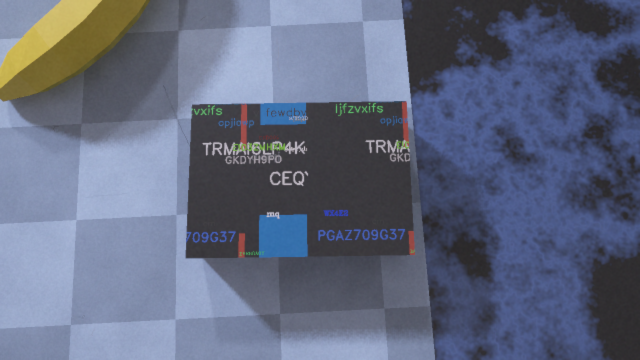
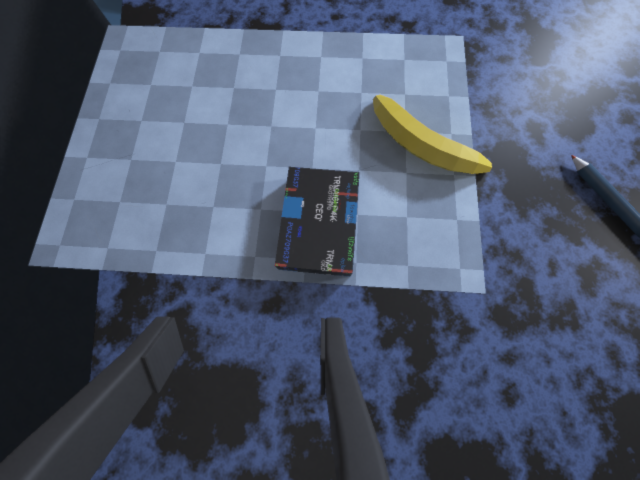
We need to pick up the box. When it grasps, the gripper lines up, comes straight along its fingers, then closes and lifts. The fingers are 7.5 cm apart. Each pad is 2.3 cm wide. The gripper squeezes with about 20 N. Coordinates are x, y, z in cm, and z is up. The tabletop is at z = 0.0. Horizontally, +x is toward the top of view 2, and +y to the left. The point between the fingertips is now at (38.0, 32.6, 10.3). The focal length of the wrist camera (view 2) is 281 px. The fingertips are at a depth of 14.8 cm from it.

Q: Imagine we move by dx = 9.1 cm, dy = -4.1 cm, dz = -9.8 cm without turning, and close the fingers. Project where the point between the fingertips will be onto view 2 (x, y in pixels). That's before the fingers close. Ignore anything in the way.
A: (326, 226)

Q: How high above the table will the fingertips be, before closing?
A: 0.5 cm

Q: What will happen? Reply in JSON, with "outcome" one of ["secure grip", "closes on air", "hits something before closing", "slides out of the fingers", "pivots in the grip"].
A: {"outcome": "hits something before closing"}

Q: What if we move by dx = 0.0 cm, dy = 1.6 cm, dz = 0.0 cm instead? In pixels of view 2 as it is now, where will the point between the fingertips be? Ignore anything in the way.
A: (219, 333)

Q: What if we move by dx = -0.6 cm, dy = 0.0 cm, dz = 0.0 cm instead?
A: (249, 346)
